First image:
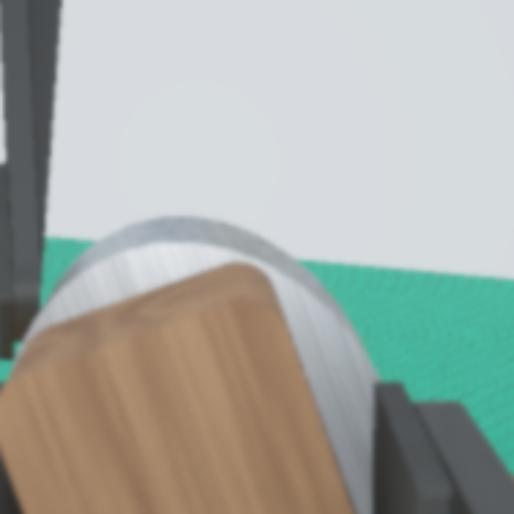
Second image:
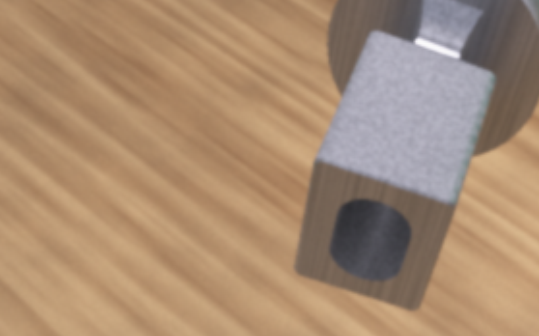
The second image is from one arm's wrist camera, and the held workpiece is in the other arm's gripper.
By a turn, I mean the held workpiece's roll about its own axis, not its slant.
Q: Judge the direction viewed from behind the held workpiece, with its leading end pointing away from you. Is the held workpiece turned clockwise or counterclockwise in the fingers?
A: Counterclockwise
